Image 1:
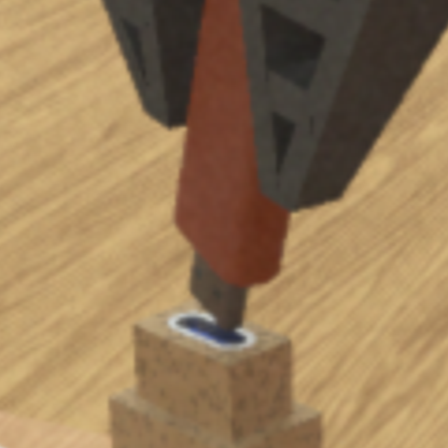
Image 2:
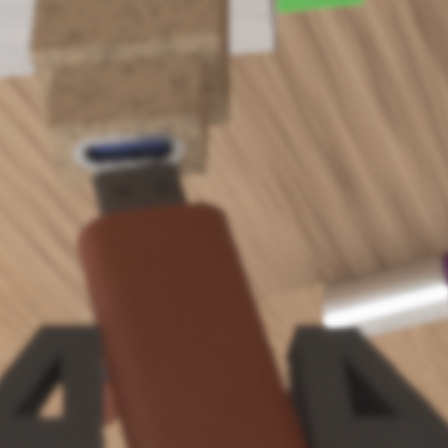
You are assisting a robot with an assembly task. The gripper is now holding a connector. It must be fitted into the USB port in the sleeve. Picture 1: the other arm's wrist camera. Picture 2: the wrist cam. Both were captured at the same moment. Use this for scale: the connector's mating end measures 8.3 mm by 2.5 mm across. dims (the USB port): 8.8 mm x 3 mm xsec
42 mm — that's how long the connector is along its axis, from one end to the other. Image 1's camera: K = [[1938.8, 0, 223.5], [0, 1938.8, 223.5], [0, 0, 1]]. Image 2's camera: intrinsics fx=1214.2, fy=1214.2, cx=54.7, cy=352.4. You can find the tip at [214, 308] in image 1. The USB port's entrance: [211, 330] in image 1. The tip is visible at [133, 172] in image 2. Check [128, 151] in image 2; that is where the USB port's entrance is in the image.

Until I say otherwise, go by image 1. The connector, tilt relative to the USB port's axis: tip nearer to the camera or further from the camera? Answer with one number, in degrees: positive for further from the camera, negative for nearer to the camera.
11
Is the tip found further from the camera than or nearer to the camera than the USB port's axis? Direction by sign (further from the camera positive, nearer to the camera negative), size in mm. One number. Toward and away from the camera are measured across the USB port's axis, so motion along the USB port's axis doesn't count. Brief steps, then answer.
Image 1: tip at [214, 308], USB port at [211, 330]
Image 2: tip at [133, 172], USB port at [128, 151]
Let g be the gap along the axis, d the offset away from image 1's camera, and s the offset to the right in image 1
s ≈ 0.4 mm
In image 1 it looks 2.2 mm out along the axis: 0.91 g + 0.42 d = 2.2
In image 2 it looks 0.6 mm across the axis (right is positive): -0.86 d + 0.5 s = 0.6
Solving: g = 2.6 mm, d = -0.5 mm
Answer: -0.5
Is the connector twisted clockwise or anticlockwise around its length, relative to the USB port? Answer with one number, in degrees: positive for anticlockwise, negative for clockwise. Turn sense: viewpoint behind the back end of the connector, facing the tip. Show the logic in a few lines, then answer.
Across its tip, its midline runs from [203, 310] to [225, 305]
Matched to the USB port, that would run from [205, 312] to [224, 304]
So it's rolled about 12° clockwise
Answer: -12
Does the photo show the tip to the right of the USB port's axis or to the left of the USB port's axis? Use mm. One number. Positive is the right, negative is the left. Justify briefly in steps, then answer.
Tip at [214, 308], USB port at [211, 330]
Gap along the axis ≈ 2.6 mm
Pushed straight in, it lands at [215, 332]
Its miss has a component of 4.5 px to the right
Scale that way ≈ 10.3 px/mm
Offset = 4.5 / 10.3 = 0.4 mm
Answer: 0.4
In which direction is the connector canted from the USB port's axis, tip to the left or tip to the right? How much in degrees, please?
10° left
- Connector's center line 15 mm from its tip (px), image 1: [237, 176]
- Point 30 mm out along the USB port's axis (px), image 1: [198, 33]
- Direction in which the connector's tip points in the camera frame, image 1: [-0.14, 0.83, 0.54]
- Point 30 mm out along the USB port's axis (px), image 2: [111, 433]
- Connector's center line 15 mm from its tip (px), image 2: [170, 298]
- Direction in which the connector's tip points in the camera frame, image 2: [-0.18, -0.81, 0.56]
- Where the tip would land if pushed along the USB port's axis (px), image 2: [134, 150]
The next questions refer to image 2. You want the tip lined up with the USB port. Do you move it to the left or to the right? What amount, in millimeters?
0.6 mm left
